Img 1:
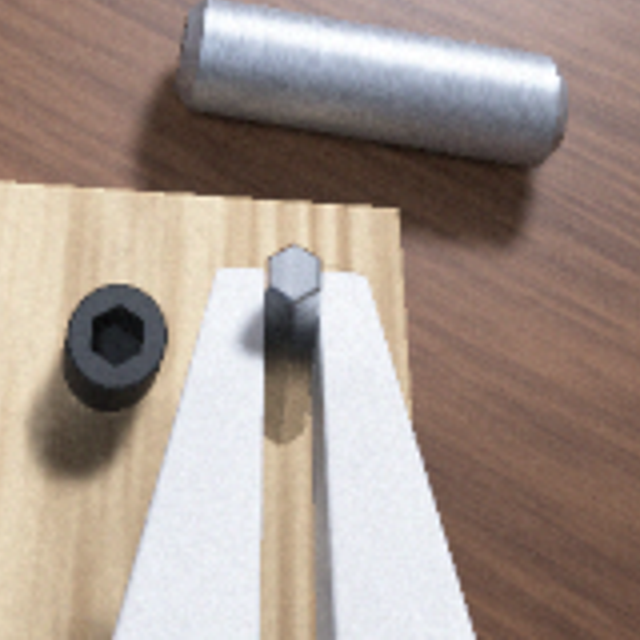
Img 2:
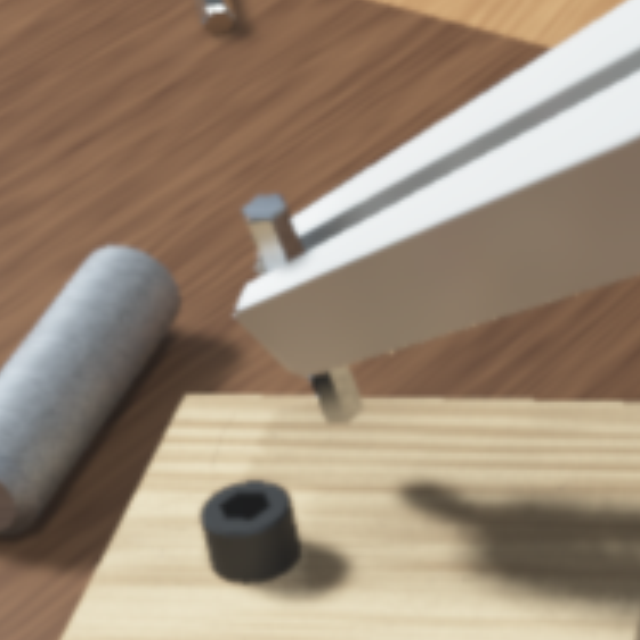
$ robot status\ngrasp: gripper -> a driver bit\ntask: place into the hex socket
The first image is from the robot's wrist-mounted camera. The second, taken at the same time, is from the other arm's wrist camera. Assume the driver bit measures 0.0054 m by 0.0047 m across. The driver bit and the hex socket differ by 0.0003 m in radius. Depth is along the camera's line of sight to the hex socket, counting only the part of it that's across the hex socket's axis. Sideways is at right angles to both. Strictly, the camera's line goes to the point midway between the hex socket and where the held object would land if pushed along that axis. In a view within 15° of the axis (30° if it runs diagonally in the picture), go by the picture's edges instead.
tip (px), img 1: (280, 419)
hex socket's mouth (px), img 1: (117, 335)
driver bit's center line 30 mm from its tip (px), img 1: (293, 282)
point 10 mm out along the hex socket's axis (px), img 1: (126, 301)
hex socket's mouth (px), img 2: (245, 505)
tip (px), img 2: (343, 412)
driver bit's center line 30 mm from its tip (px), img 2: (269, 220)
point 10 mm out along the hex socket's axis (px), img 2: (229, 435)
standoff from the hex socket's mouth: 1.5 mm
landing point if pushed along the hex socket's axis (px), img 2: (345, 421)
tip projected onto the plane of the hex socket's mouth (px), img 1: (278, 423)
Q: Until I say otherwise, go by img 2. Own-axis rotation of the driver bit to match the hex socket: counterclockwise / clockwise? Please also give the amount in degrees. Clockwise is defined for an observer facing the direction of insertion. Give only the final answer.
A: counterclockwise, 1 degree
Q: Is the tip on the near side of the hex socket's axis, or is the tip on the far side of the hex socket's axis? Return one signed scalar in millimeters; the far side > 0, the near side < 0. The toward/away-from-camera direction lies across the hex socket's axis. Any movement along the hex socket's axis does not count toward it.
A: 12.9
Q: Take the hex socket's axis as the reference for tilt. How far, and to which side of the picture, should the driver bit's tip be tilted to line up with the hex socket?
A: 8° to the left
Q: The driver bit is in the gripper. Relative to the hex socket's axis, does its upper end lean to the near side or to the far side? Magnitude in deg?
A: near side, 5 degrees
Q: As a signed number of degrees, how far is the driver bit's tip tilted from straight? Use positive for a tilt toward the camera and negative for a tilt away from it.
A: -5°
